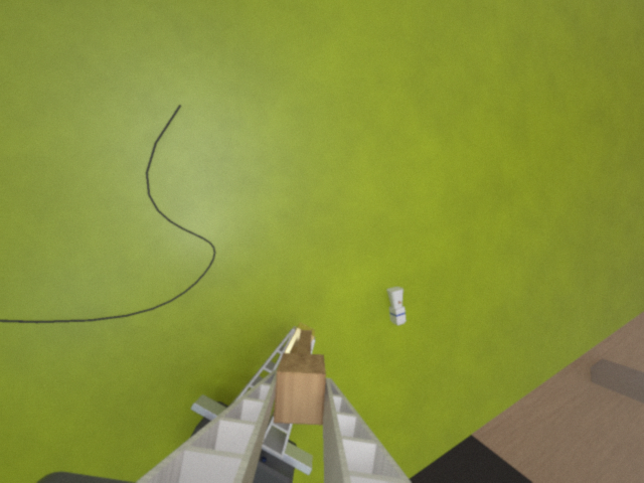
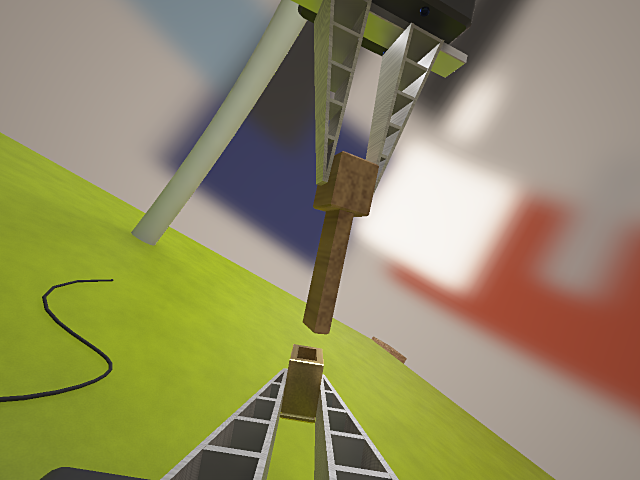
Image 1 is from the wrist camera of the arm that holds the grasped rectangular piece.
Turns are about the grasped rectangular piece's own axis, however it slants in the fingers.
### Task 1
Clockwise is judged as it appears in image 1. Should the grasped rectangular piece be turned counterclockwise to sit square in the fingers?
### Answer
no
